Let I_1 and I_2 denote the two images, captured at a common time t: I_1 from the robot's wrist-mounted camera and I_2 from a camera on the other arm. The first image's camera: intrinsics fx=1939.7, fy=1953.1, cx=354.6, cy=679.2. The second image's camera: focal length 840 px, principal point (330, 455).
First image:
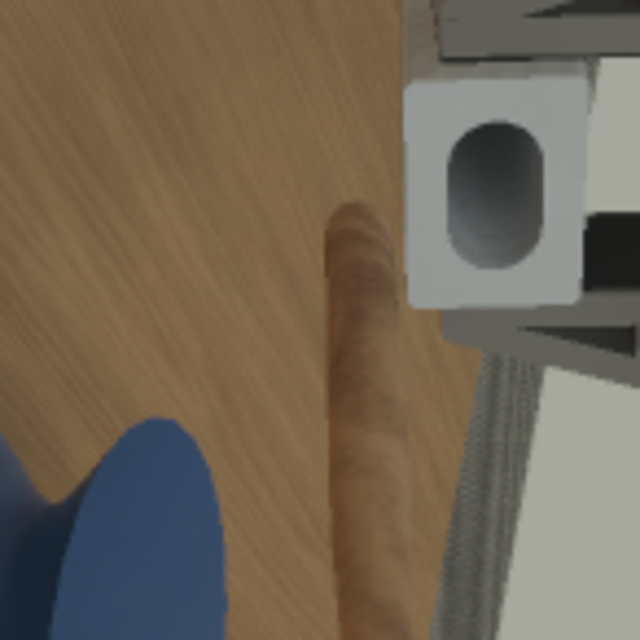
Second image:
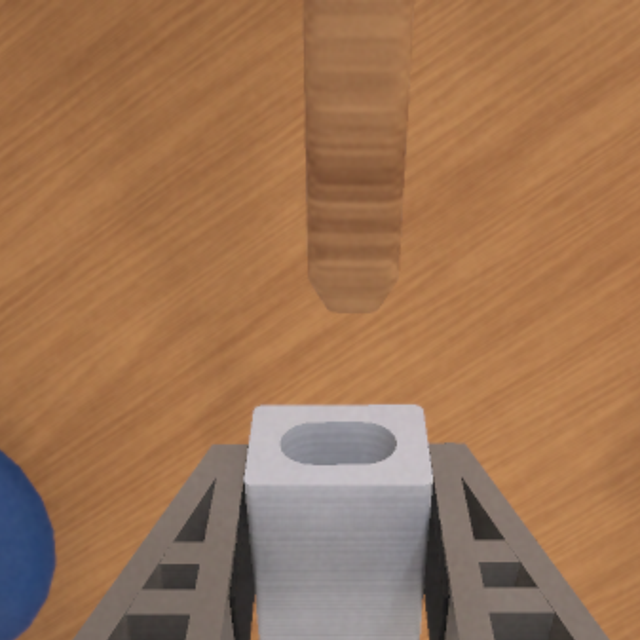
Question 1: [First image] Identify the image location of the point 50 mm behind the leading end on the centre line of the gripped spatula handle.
(374, 593)

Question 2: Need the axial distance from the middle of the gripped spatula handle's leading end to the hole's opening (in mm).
12 mm

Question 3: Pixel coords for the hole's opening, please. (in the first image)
(495, 197)

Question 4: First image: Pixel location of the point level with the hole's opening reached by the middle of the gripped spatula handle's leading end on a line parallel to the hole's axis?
(358, 182)

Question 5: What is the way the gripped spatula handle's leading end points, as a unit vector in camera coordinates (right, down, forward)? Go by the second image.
[0.00, 0.78, 0.63]

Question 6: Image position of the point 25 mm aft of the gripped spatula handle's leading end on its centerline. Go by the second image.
(356, 91)

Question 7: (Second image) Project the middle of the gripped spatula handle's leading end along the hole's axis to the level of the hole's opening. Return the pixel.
(352, 387)

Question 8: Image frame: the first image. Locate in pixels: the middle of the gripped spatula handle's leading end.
(358, 242)

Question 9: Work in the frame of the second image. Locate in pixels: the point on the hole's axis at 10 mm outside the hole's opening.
(337, 371)

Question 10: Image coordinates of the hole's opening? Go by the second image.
(338, 442)

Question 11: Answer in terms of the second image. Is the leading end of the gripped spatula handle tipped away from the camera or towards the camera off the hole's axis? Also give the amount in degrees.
away, 1 degree

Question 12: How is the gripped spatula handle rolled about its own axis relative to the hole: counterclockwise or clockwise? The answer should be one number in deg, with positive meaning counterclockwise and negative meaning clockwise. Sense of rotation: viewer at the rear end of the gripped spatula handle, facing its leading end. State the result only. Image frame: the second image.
-1

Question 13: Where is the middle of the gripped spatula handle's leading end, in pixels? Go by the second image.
(352, 306)

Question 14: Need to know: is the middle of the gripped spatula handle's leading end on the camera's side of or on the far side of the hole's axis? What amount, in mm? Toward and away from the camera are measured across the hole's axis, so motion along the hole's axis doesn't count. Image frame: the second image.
far side, 12 mm
